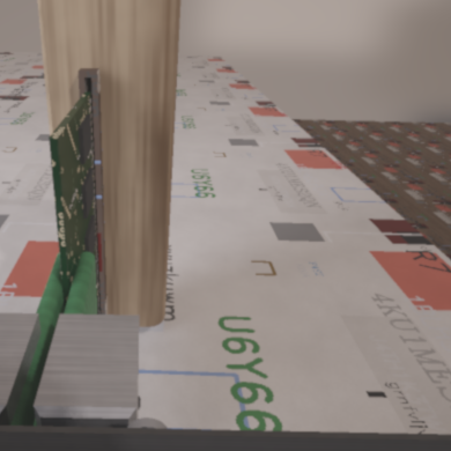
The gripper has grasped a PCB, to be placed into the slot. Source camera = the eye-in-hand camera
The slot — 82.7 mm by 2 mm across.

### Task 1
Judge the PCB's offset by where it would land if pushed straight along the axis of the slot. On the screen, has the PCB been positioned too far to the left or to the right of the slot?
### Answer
It has been positioned too far to the right.
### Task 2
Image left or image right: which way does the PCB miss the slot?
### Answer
Image right
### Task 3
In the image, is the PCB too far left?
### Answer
No
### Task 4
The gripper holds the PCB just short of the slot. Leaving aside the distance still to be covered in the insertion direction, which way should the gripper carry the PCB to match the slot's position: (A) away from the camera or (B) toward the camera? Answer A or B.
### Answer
B
